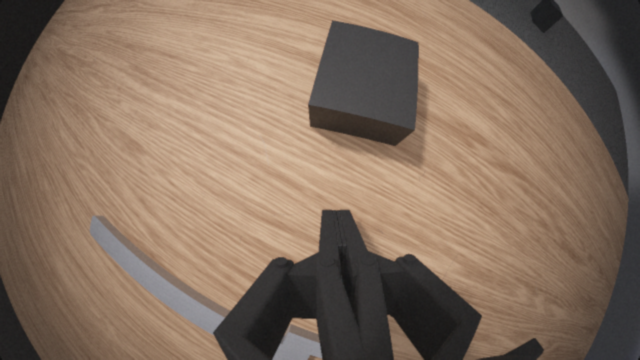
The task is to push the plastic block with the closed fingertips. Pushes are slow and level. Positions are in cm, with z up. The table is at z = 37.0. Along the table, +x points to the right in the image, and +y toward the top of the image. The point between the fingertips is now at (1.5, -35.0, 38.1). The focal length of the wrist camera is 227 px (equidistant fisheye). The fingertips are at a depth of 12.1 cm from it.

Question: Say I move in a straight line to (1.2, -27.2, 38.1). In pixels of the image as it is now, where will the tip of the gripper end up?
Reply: (328, 96)

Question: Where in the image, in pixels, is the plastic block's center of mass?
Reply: (365, 81)

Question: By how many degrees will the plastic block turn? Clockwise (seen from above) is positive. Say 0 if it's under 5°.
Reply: 24

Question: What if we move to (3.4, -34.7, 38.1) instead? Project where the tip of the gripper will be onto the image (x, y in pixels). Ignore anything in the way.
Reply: (370, 221)

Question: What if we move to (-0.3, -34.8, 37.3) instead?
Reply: (302, 223)

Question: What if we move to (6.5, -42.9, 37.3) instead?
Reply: (406, 336)
